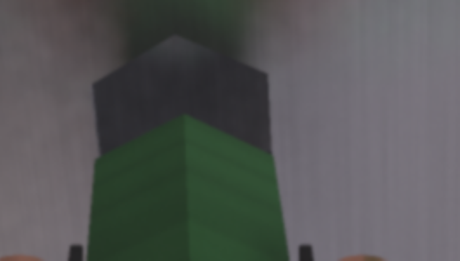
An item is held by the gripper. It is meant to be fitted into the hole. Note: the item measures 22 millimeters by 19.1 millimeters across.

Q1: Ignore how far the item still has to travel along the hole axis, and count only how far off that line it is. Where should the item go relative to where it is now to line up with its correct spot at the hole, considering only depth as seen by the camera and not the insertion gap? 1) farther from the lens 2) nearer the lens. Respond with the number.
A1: 2
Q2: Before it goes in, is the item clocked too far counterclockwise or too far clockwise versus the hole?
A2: clockwise
